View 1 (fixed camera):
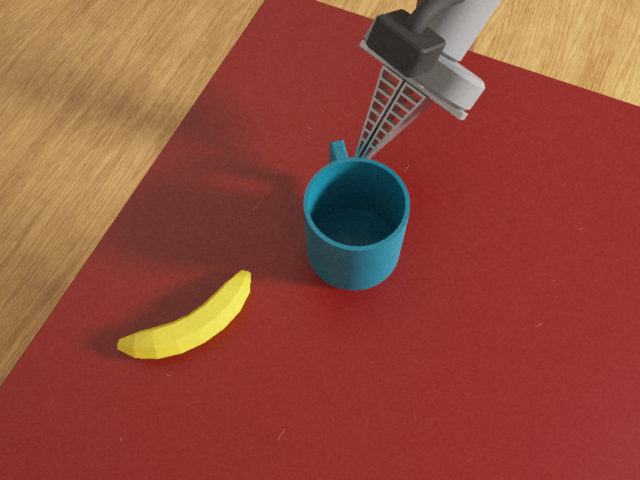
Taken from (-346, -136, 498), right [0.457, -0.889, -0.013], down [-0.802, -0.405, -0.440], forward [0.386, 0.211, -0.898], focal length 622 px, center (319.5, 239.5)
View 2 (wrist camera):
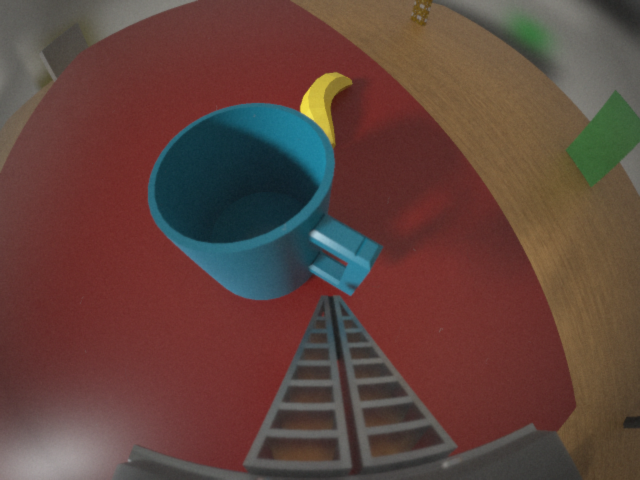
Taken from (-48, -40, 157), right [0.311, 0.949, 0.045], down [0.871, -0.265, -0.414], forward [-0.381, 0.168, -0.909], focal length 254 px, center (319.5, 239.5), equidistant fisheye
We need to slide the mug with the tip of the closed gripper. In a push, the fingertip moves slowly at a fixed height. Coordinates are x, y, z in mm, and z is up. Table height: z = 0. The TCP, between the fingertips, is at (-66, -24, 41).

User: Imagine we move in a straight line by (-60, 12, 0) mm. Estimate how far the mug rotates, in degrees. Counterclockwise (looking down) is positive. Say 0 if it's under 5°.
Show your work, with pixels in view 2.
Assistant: The push goes from (330, 300) to (314, 190).
In view 2, it goes mostly up.
The center of mass is at (262, 221). Projected to the push's height, it's at (260, 214).
The push's line passes right of the center of mass.
Pushing up, right of the center of mass, turns it counterclockwise.
Answer: 34

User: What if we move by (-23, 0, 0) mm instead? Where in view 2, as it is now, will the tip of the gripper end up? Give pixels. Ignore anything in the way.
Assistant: (315, 256)

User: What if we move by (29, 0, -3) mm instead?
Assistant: (349, 359)

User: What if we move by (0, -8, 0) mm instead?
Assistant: (313, 305)

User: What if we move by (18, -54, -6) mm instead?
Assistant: (231, 367)

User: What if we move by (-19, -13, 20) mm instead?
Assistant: (288, 256)

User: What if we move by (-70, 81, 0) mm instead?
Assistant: (410, 157)

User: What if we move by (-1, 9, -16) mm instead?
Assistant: (342, 299)

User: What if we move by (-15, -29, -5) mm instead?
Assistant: (263, 289)
